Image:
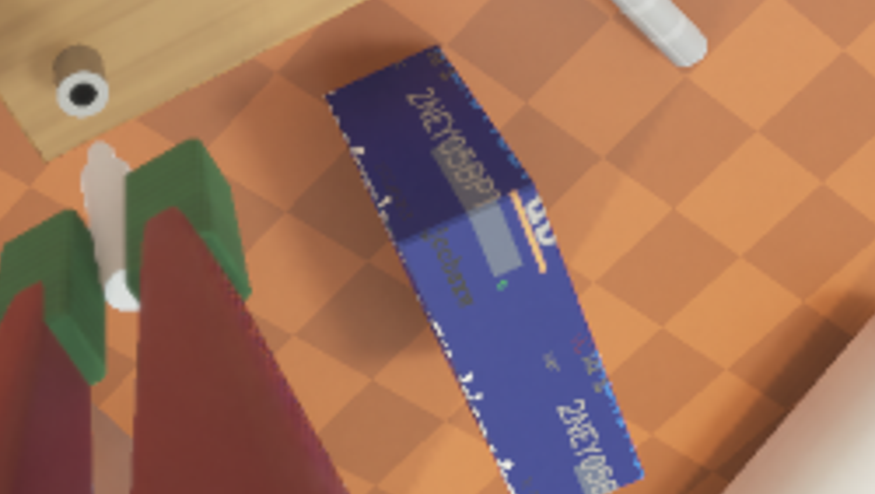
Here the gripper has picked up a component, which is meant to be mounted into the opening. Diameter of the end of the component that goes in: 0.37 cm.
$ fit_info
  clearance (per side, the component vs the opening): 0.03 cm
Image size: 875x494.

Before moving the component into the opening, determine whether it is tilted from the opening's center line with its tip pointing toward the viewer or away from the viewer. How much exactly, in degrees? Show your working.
Tip at (98, 148)
20 mm back along its center line: (120, 241)
If it were straight, that would be at (116, 243)
The difference has a component of 0.8 px toward the viewer
At about 6.42 px/mm, that's 0.8 / 6.42 = 0.1 mm
Its tail end leans asin(0.1 / 20) = 0° that way
Final answer: 0°
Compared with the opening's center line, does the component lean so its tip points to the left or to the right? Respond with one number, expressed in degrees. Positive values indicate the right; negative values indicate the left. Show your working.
Tip at (98, 148)
20 mm back along its center line: (120, 241)
If it were straight, that would be at (116, 243)
The difference has a component of 4.8 px to the right
At about 8.11 px/mm, that's 4.8 / 8.11 = 0.6 mm
Its tail end leans asin(0.6 / 20) = 2° that way, so its tip points to the left
Final answer: -2
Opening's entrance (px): (83, 94)
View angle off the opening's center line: 34°
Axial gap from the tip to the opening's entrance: 13.7 mm
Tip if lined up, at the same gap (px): (92, 149)
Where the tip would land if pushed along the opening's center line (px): (88, 93)
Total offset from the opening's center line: 0.8 mm
